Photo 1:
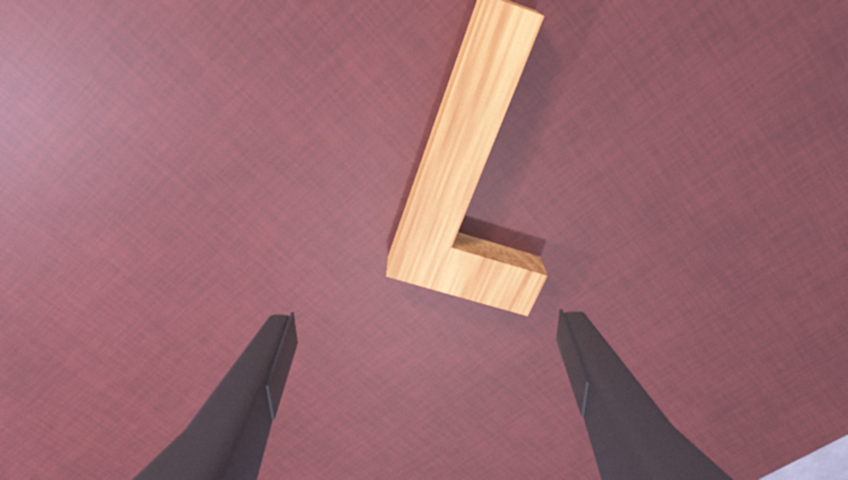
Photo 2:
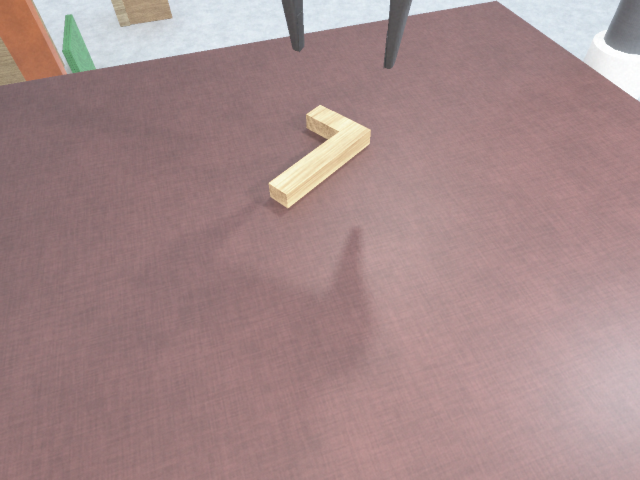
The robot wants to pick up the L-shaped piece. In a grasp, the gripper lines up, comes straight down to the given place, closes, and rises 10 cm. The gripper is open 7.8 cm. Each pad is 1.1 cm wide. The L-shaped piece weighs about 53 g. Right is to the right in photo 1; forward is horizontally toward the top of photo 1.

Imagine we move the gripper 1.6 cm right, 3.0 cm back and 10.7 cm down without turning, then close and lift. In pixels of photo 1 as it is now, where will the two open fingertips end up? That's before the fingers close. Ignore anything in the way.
(377, 245) and (538, 243)

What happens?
It's held firmly, and lifts cleanly.
